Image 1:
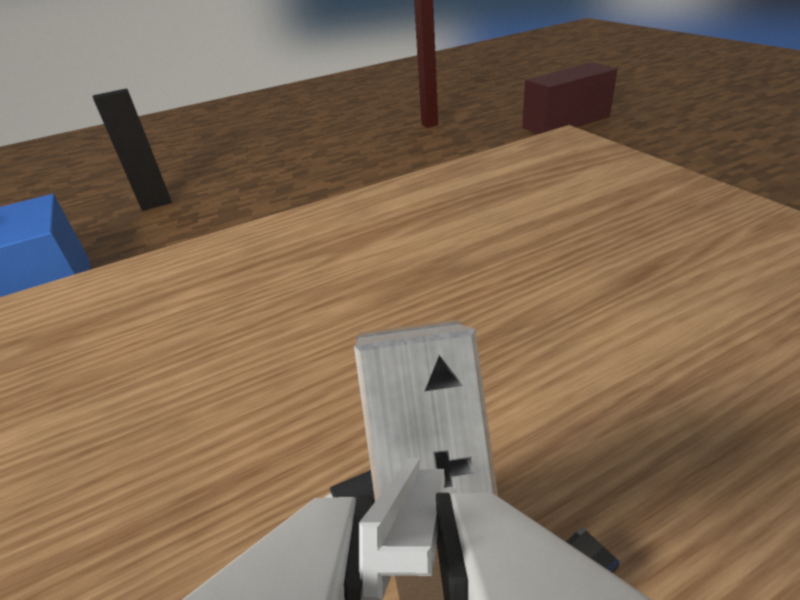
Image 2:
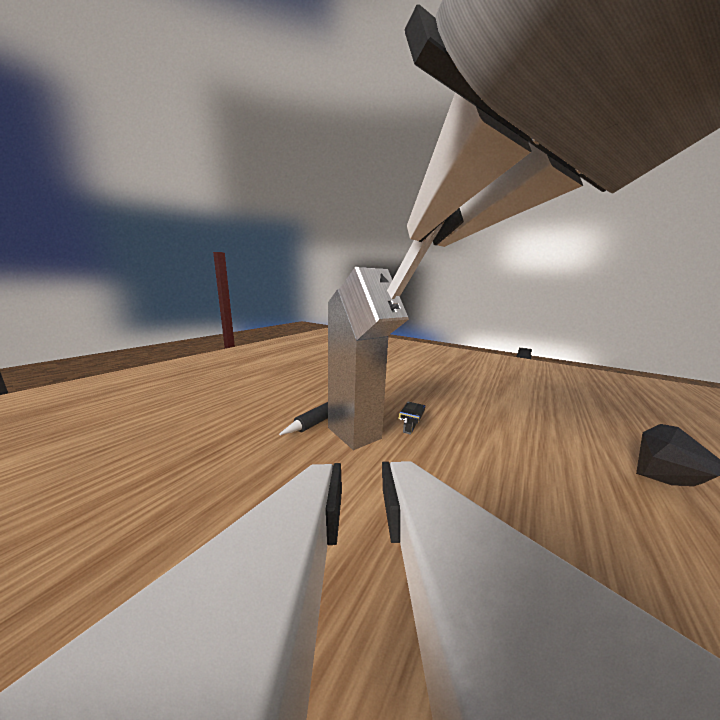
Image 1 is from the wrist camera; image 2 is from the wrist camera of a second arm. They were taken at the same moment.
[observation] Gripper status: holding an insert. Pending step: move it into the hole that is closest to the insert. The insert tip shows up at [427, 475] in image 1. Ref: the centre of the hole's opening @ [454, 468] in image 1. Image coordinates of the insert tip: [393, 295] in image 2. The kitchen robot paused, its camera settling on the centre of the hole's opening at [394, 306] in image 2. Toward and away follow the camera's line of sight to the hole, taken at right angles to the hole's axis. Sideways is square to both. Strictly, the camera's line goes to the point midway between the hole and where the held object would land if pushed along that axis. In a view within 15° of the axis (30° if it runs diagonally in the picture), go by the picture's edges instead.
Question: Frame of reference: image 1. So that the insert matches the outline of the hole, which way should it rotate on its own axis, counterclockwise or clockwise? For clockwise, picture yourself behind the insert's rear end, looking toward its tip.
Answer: Counterclockwise

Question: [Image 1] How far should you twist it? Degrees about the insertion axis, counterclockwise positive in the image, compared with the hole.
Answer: +6.0

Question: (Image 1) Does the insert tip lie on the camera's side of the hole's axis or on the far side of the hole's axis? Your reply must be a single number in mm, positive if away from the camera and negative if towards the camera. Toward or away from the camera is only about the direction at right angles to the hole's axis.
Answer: -4

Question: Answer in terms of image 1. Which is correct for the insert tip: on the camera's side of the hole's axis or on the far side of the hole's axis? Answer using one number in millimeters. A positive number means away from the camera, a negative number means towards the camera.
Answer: -4

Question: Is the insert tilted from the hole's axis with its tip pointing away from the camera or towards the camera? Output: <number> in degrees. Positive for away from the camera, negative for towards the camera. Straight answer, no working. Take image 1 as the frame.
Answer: +12.7

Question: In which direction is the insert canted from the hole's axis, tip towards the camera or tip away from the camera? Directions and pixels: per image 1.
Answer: Away

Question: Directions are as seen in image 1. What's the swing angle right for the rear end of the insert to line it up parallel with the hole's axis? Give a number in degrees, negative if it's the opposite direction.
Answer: +4.1

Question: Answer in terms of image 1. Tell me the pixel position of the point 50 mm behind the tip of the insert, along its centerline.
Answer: [409, 523]

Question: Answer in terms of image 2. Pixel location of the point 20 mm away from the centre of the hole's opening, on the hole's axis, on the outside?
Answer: [411, 291]

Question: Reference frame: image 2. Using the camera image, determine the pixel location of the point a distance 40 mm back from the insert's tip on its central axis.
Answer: [420, 247]

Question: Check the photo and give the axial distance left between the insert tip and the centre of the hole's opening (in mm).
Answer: 11 mm

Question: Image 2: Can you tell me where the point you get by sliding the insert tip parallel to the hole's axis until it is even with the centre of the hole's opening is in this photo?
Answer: [385, 303]

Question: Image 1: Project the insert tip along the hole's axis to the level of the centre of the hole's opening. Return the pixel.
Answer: [423, 462]

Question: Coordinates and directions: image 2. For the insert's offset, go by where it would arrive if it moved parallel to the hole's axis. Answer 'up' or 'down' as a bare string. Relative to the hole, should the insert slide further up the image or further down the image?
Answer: down

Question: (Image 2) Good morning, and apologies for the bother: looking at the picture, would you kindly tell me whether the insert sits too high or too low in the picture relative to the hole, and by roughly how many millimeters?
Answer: Too high, by 6 mm
